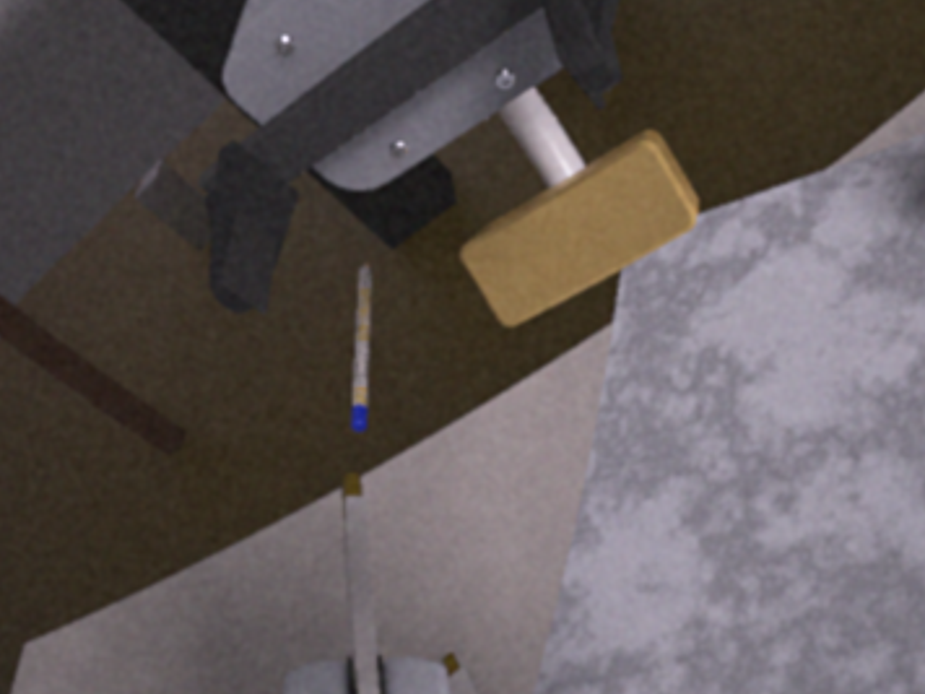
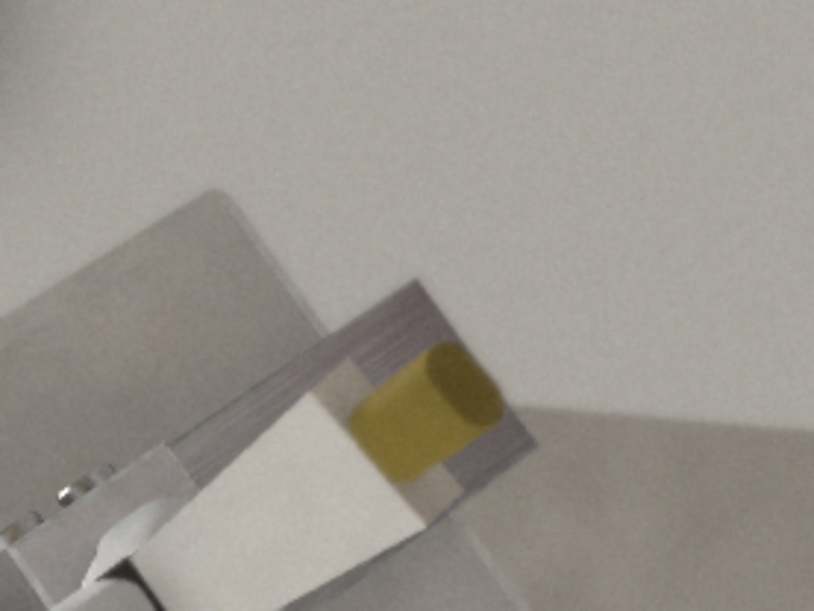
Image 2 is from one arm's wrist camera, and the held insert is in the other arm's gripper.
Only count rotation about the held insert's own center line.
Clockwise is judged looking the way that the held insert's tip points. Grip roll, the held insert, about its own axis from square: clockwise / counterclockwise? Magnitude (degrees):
clockwise, 6°

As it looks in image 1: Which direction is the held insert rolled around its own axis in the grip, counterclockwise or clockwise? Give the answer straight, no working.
clockwise
